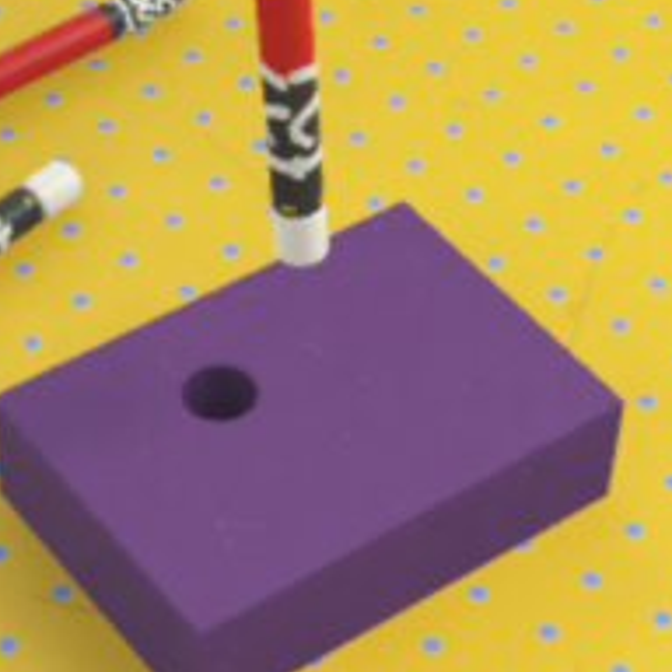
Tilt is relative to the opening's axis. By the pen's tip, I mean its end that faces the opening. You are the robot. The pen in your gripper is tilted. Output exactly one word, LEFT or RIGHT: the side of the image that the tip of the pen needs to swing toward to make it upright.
LEFT

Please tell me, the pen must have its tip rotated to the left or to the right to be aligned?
To the left.

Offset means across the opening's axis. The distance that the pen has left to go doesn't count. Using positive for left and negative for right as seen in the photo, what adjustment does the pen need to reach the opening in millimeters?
+11.7 mm

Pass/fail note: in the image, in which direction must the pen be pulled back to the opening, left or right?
Left

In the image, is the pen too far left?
No

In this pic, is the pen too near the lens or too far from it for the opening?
Too far

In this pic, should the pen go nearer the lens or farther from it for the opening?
Nearer
